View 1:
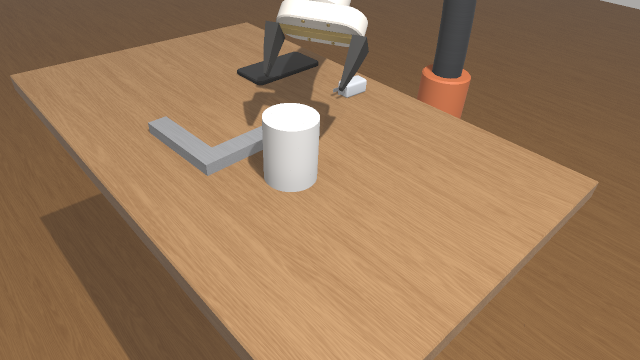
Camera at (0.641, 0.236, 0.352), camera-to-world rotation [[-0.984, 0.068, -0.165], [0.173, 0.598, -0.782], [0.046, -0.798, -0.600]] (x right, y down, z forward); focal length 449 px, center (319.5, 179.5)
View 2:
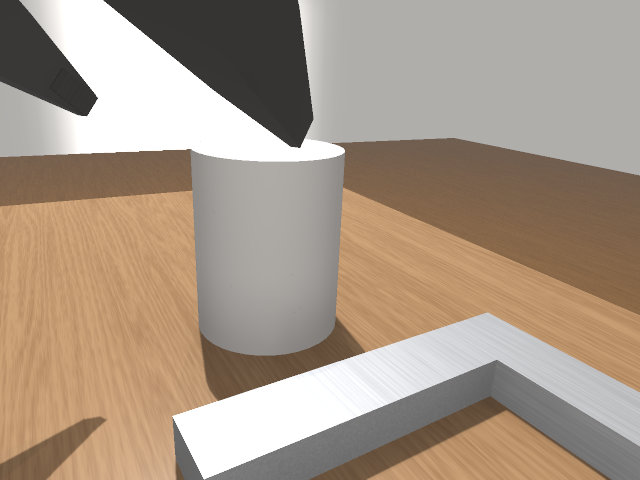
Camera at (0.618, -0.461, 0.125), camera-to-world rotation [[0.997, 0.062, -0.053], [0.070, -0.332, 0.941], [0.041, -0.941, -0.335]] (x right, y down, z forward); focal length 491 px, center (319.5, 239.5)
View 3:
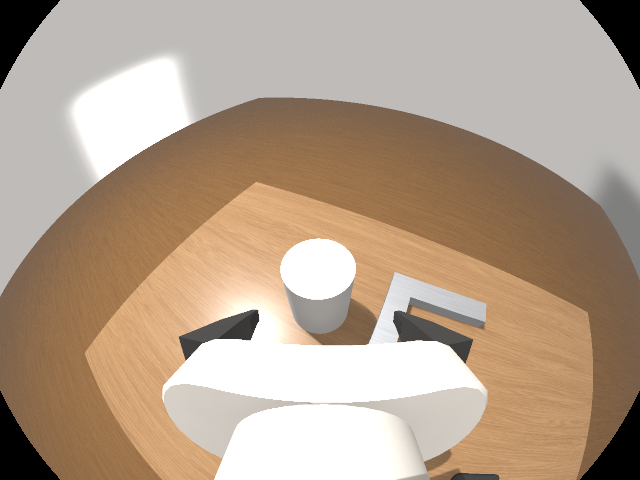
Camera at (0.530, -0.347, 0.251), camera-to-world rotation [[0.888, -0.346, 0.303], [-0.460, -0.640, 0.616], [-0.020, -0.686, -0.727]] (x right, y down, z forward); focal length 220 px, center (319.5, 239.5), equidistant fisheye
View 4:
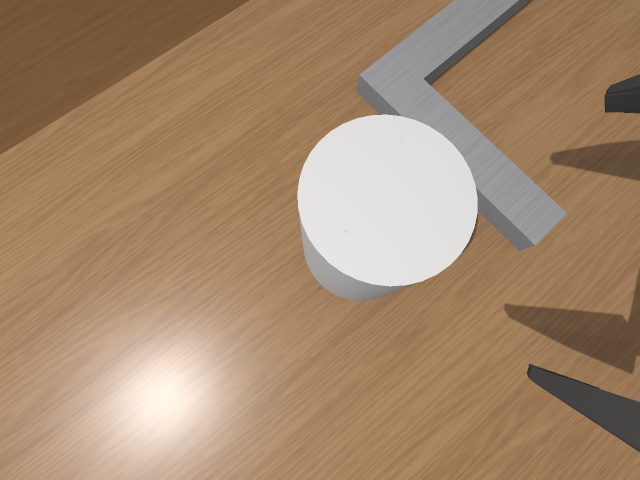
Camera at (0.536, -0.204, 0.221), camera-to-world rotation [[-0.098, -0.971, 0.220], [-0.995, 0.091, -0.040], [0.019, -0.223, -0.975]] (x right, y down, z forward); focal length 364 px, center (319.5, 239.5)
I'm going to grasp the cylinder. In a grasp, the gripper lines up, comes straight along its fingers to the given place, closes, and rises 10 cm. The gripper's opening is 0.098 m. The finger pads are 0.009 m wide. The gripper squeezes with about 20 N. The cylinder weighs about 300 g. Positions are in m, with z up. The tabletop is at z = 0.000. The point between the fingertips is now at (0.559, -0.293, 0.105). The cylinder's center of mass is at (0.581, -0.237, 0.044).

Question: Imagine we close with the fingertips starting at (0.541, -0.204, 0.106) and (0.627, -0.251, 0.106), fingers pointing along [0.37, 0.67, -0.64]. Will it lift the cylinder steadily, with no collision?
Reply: No.
